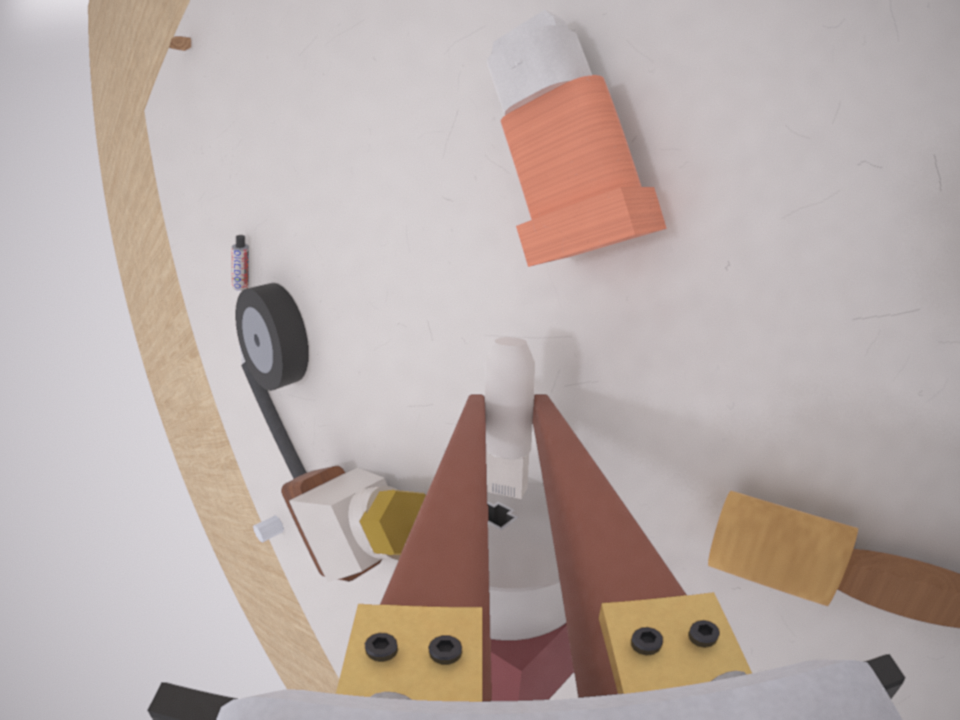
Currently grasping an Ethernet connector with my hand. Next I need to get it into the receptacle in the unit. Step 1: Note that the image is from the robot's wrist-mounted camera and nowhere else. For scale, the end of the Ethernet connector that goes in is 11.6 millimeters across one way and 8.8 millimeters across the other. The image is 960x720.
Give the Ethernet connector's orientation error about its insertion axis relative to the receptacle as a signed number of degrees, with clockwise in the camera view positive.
-20°

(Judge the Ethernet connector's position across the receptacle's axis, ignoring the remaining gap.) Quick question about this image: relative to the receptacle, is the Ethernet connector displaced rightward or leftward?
It's displaced rightward.

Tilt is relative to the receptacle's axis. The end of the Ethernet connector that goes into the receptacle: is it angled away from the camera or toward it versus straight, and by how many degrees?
Toward the camera, 2°

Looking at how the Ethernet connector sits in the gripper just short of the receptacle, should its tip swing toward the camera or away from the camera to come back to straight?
Its tip should swing 2° away from the camera.
